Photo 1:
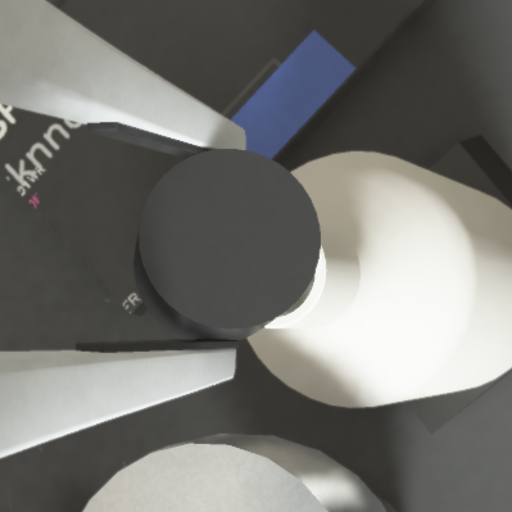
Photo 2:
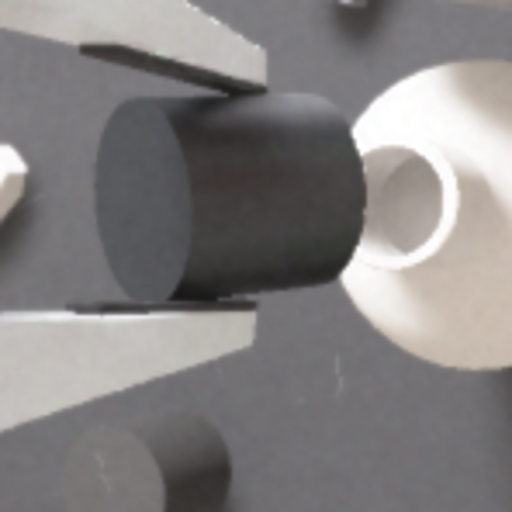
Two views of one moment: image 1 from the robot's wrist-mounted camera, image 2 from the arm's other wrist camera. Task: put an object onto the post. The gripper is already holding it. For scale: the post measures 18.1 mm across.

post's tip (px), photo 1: (272, 270)
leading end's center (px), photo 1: (213, 265)
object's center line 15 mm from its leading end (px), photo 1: (225, 247)
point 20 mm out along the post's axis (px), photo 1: (214, 264)
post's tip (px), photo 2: (390, 201)
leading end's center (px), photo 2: (310, 189)
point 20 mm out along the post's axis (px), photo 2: (330, 192)
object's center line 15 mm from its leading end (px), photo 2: (197, 198)
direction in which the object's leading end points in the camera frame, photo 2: [0.82, -0.08, 0.56]
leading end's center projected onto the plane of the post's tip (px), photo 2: (381, 200)
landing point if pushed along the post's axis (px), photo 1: (279, 271)
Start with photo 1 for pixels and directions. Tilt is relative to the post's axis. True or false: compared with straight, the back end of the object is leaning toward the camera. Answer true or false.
true
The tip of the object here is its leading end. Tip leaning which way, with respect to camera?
Away from the camera.
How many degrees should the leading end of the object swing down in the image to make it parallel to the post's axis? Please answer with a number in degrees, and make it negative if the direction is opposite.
-9
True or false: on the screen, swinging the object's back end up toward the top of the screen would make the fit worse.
True
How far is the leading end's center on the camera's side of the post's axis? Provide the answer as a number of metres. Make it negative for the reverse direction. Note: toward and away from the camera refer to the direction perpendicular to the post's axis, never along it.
0.001
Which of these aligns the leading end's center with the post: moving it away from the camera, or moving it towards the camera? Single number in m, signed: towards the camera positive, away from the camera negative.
-0.001
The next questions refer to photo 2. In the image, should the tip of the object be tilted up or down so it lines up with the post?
down
